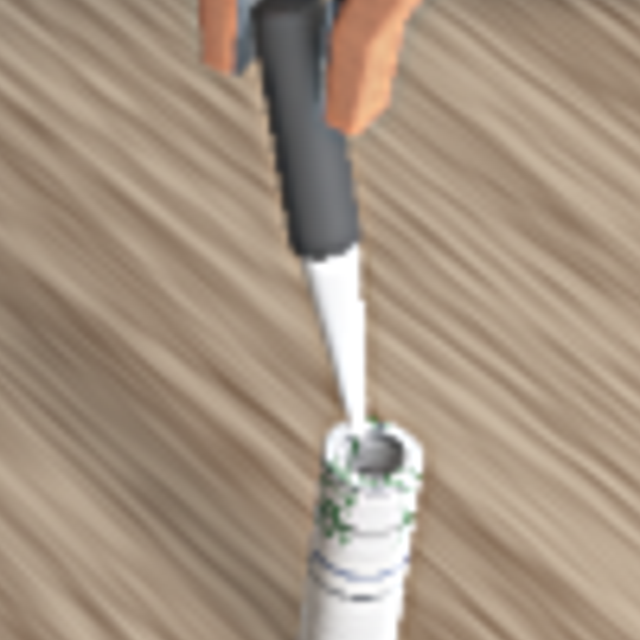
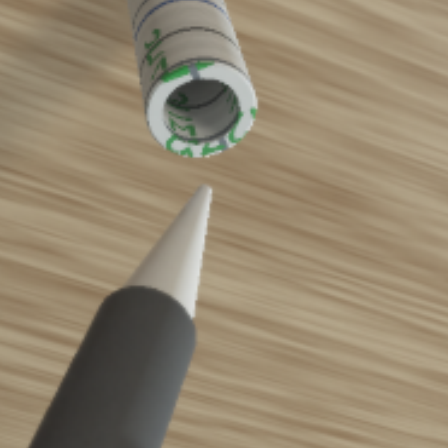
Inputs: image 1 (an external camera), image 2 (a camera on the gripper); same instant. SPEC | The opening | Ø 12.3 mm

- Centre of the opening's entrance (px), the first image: (372, 452)
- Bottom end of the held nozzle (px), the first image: (358, 433)
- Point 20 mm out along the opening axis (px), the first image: (383, 370)
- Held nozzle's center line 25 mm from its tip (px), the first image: (336, 306)
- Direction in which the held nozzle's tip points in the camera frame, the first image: [0.20, 0.91, 0.35]
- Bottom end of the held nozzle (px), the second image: (204, 190)
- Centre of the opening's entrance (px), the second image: (201, 112)
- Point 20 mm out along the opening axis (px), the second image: (219, 187)
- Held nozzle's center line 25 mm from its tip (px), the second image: (168, 276)
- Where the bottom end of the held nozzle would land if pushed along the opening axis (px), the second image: (196, 151)
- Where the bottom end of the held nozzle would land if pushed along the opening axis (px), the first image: (352, 477)
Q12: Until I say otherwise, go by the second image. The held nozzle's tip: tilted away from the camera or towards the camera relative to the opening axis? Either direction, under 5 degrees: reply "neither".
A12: Away
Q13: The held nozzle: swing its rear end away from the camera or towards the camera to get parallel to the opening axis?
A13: Away
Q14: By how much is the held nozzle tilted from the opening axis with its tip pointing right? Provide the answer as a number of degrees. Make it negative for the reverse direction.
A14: 16
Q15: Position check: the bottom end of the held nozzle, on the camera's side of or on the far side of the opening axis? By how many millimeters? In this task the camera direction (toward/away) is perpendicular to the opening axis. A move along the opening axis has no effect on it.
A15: 7 mm to the far side
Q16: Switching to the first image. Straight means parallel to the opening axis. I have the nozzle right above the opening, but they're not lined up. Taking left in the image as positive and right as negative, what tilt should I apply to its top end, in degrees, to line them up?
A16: -15°
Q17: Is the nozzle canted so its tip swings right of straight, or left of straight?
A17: Right
